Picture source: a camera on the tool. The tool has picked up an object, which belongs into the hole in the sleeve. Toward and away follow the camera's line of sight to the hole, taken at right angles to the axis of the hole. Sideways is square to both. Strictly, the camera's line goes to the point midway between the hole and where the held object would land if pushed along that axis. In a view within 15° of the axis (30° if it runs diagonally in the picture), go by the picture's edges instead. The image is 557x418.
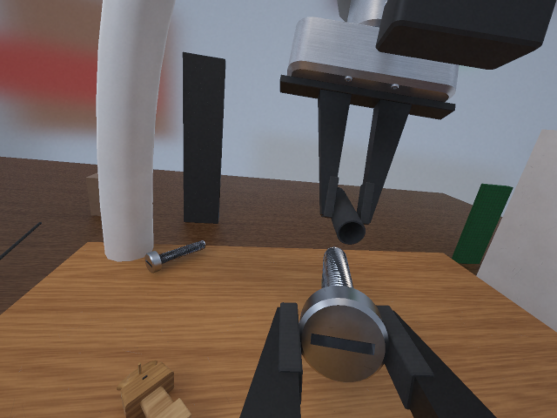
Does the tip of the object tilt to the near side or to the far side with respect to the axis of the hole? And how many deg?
21° to the far side
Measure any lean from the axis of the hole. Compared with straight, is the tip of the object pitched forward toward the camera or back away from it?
The tip is pitched back away from the camera.
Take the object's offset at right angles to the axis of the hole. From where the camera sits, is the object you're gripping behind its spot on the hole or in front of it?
Behind
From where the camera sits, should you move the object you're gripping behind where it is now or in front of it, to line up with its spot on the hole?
In front
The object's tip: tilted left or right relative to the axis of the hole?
right
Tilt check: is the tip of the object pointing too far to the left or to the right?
right
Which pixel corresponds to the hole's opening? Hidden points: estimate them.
[351, 232]
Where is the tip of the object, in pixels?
[334, 257]
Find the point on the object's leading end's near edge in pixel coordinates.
[331, 247]
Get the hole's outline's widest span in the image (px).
25
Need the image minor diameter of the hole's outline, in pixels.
21
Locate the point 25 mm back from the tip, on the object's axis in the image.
[335, 271]
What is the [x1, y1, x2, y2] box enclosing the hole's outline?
[338, 222, 363, 243]
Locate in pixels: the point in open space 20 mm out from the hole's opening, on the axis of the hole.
[359, 250]
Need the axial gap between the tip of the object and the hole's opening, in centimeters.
0.36
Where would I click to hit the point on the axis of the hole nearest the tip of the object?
[352, 235]
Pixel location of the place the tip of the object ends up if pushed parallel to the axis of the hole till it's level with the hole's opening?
[333, 254]
